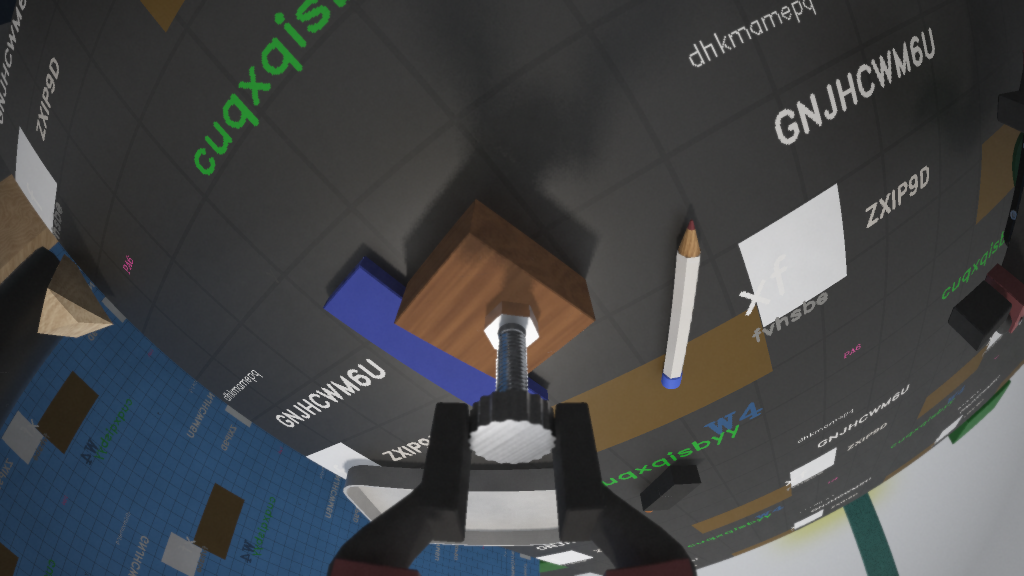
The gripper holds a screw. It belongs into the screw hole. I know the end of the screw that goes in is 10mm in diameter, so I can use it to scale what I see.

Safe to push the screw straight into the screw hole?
Yes. It's lined up and straight, so slide it straight in.
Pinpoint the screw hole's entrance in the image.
(511, 333)
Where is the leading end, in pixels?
(511, 338)
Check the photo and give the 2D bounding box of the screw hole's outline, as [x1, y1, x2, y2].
[497, 322, 526, 344]
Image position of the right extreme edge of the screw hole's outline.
(526, 333)
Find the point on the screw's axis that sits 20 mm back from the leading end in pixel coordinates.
(511, 383)
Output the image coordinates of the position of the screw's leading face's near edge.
(511, 328)
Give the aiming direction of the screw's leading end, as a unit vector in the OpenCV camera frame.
[0.00, -0.60, 0.80]
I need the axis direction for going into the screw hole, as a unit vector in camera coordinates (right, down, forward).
[0.00, -0.60, 0.80]
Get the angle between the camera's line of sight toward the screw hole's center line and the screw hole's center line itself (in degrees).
43°
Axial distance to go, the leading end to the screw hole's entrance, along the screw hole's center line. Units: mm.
2.3 mm
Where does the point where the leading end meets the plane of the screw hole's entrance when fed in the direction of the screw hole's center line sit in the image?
(511, 333)
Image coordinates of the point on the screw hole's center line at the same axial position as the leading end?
(511, 338)
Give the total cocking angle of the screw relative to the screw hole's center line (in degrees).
0°
